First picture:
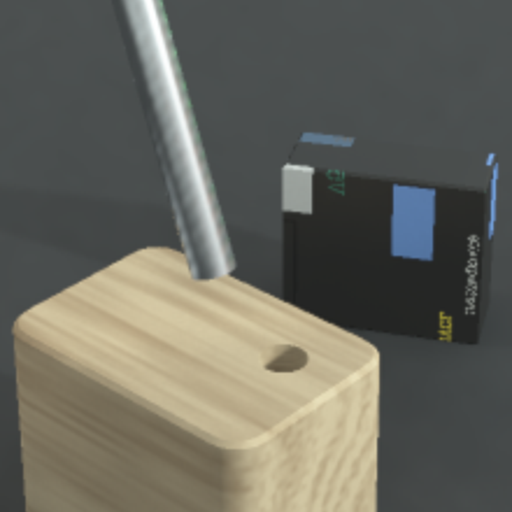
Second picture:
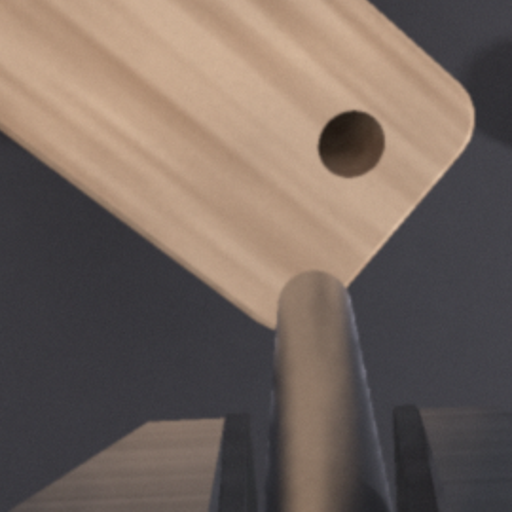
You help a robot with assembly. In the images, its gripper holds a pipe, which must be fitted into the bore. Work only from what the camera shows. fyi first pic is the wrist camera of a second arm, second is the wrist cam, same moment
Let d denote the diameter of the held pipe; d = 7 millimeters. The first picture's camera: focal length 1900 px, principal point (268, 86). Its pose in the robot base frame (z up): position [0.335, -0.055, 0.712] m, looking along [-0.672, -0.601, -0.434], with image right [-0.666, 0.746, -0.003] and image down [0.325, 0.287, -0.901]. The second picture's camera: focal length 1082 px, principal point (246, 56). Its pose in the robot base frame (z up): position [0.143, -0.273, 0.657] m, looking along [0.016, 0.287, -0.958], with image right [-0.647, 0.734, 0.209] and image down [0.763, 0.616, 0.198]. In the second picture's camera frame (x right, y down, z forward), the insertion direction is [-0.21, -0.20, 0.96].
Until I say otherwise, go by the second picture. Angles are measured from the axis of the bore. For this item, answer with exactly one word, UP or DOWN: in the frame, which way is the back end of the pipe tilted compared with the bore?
UP
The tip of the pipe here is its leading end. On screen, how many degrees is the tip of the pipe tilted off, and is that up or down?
10°, down
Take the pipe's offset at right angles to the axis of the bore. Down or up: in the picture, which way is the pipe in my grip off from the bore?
down
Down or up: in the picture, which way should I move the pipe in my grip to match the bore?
up
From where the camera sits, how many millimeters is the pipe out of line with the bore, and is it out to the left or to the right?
10.4 mm, to the left
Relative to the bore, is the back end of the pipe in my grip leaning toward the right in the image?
No
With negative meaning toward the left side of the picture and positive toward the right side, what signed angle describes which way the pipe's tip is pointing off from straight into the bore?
+15°
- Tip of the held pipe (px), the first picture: (213, 270)
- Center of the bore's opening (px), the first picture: (283, 358)
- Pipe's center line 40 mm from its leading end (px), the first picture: (141, 18)
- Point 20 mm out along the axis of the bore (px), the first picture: (283, 249)
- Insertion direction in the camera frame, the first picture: [0.00, 0.90, 0.43]
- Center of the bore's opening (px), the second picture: (351, 144)
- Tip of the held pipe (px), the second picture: (314, 306)
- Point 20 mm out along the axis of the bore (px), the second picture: (413, 200)
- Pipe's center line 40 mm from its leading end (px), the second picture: (325, 477)
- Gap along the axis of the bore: 21.8 mm
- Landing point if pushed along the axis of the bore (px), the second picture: (263, 227)
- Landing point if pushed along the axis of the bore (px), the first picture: (215, 392)
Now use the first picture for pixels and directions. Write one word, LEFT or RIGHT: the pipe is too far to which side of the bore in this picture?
LEFT
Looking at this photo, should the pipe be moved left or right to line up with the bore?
It should be moved right.
